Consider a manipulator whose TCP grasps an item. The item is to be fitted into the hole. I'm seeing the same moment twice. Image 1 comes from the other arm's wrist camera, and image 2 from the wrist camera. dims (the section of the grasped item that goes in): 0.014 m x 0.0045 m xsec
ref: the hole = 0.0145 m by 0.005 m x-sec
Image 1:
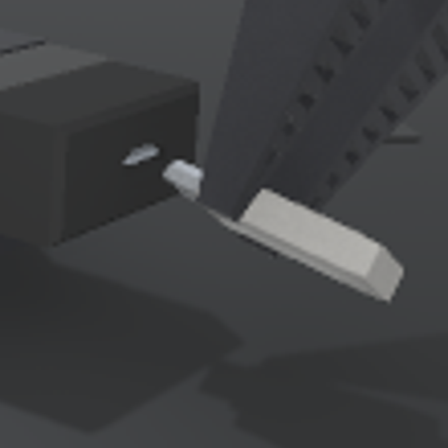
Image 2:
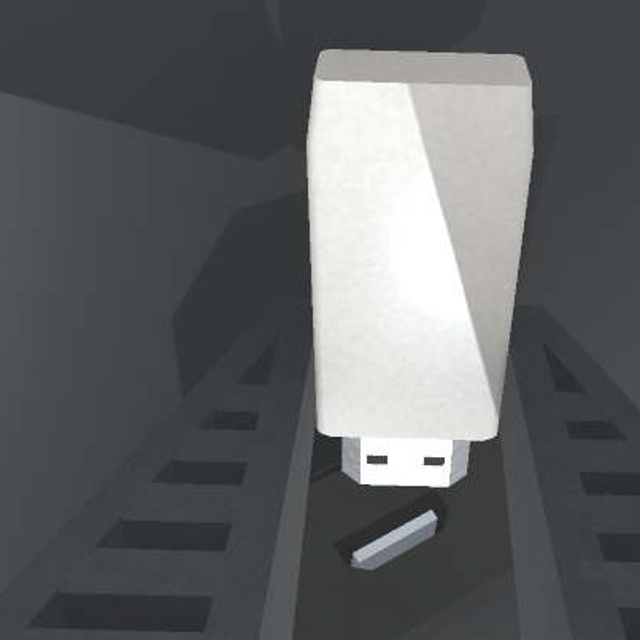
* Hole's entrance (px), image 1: x=145, y=157
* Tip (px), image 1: x=181, y=177
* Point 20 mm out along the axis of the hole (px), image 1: x=228, y=178
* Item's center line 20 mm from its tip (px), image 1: x=262, y=216
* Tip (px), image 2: x=404, y=471
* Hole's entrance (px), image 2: x=396, y=532
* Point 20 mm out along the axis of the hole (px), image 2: x=413, y=433
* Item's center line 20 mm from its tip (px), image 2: x=410, y=334
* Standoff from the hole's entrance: 9.6 mm
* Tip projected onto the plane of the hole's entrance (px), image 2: x=396, y=515
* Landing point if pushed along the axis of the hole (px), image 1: x=141, y=167
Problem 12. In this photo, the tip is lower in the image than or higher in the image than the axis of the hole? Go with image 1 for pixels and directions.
Lower
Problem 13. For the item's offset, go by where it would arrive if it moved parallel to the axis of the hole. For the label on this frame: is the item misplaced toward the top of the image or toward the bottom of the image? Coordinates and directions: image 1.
Bottom
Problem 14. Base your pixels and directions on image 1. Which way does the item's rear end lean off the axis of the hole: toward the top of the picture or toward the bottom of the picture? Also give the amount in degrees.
Down, 9°
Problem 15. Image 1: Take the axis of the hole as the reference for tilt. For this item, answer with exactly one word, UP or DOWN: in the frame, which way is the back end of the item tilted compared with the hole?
DOWN
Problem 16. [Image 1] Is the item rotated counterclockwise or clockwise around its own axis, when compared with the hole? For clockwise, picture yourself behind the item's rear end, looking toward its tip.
Clockwise
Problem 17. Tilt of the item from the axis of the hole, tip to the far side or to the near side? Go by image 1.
Near side
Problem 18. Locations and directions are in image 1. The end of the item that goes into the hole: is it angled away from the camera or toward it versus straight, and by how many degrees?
Toward the camera, 2°
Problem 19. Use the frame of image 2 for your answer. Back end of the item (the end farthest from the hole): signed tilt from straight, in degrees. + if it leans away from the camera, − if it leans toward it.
8°
